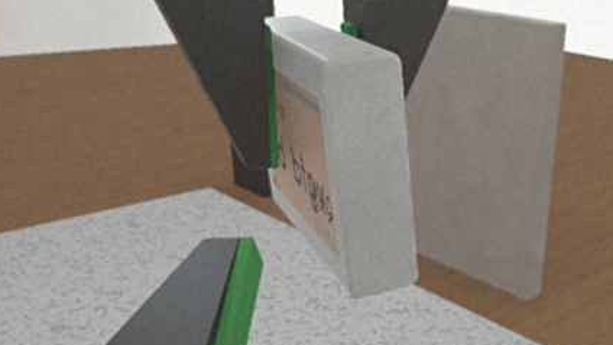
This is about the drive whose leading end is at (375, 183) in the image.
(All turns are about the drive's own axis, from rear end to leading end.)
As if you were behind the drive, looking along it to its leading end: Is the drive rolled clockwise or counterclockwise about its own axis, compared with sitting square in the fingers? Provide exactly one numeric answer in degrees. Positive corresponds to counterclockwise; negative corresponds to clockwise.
-5.3
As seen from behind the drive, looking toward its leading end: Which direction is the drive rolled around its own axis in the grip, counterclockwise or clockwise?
Clockwise
